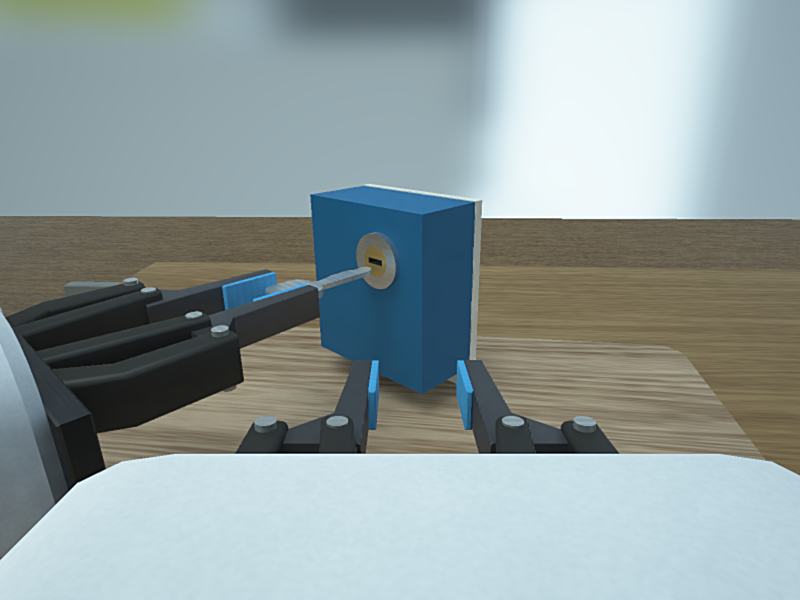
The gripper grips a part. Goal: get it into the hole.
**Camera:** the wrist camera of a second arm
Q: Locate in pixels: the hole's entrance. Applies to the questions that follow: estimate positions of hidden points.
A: (375, 261)
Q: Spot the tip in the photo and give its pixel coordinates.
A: (369, 269)
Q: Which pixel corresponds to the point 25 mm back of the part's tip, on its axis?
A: (322, 283)
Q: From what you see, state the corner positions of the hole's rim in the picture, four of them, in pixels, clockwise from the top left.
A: (368, 256), (381, 260), (382, 266), (368, 262)
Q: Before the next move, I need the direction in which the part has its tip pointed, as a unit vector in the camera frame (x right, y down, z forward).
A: [0.70, -0.26, 0.67]
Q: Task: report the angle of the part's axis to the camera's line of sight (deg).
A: 50 deg
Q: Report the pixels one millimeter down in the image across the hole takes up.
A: 2.4
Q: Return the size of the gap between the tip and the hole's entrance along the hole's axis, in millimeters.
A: 1.6 mm
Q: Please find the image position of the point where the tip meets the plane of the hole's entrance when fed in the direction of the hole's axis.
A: (372, 268)
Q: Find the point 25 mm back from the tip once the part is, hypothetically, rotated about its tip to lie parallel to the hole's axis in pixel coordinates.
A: (322, 283)
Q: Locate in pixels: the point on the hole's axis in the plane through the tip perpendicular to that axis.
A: (372, 262)
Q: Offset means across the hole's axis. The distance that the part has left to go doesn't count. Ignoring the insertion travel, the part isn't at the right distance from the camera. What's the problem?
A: It's too far from the camera.
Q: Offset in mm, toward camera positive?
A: -3.1 mm
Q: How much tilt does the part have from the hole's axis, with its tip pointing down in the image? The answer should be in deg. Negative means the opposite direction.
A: 0
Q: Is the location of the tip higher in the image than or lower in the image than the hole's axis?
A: Lower
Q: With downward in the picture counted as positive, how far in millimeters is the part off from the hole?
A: +2.4 mm
